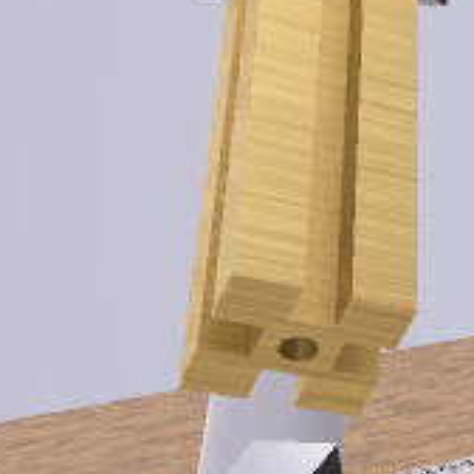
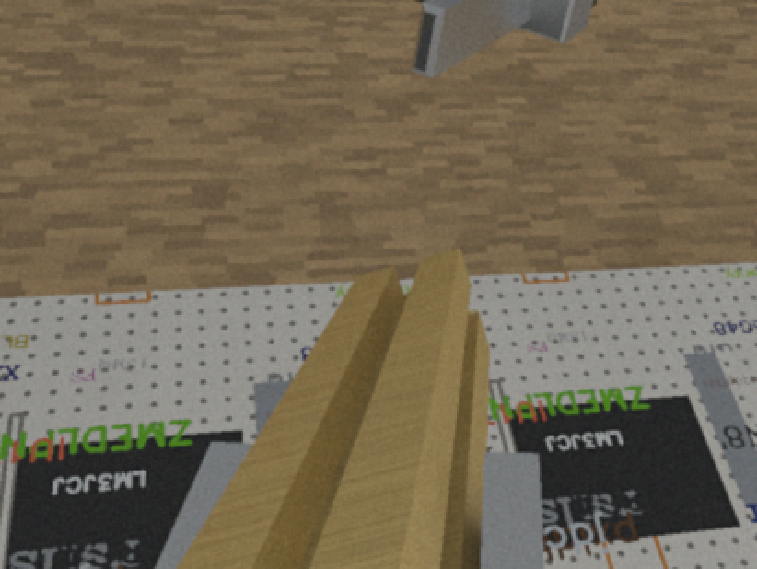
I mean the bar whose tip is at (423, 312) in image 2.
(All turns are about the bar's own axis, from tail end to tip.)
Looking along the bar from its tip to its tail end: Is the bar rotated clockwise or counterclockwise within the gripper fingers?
Clockwise

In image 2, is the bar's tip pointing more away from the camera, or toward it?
Away
